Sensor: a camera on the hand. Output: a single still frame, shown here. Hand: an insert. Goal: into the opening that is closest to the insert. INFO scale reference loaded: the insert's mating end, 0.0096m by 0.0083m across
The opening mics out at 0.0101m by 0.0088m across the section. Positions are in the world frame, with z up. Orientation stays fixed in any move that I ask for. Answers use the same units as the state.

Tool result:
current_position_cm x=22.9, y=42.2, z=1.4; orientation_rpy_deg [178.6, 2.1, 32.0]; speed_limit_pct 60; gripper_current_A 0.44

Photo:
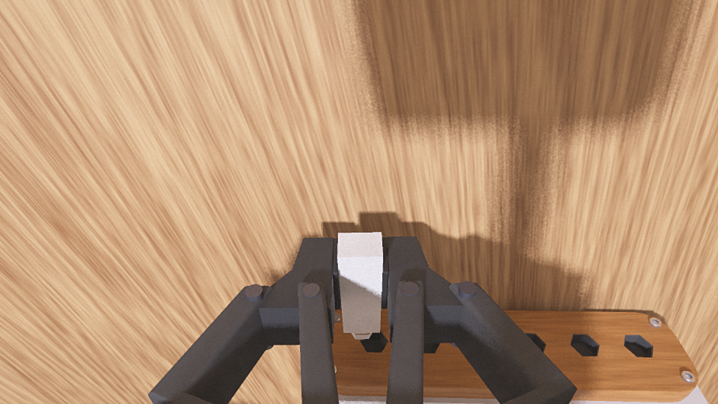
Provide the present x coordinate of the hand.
22.9 cm
